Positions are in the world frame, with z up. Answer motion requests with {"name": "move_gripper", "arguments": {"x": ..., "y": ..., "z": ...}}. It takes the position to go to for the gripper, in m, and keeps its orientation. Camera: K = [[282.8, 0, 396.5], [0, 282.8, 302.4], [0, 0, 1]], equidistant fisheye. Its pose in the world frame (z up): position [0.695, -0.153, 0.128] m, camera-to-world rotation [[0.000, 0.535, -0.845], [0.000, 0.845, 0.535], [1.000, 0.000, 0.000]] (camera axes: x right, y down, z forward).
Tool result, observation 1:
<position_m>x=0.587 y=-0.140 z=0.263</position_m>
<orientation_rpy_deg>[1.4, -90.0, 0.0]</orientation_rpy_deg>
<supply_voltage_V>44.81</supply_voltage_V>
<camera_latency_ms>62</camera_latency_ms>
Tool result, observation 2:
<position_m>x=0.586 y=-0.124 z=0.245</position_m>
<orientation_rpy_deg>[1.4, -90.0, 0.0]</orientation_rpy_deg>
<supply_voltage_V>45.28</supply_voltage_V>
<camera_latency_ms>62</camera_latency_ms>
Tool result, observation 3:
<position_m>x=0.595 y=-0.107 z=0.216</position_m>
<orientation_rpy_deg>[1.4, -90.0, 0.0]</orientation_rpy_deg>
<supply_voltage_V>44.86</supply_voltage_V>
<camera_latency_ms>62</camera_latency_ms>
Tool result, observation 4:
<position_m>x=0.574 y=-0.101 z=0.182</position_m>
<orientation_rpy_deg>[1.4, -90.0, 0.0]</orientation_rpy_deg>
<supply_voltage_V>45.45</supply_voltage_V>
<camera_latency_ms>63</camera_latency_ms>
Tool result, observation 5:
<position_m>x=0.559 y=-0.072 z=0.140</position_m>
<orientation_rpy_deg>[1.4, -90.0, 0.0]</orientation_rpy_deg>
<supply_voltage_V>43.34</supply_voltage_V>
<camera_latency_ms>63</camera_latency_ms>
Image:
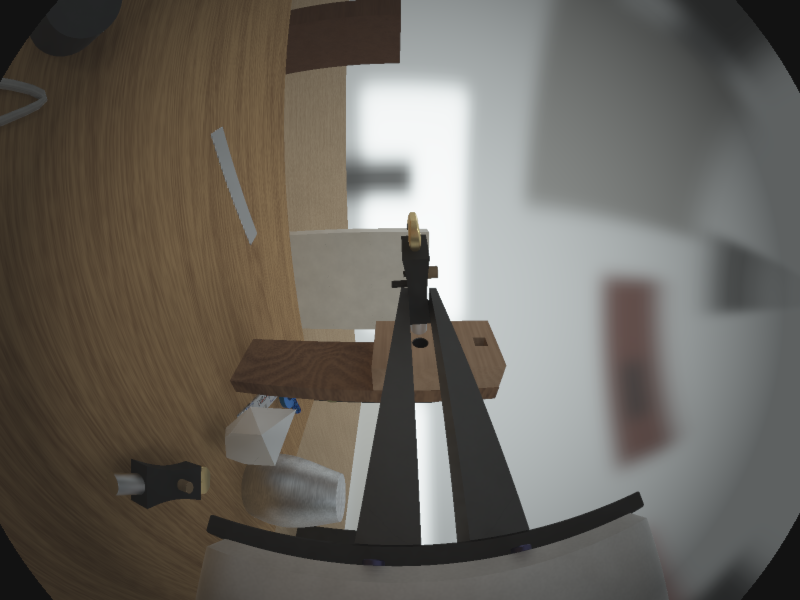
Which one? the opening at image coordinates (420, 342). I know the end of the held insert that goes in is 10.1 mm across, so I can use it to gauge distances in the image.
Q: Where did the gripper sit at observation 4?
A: x=0.574 y=-0.101 z=0.182
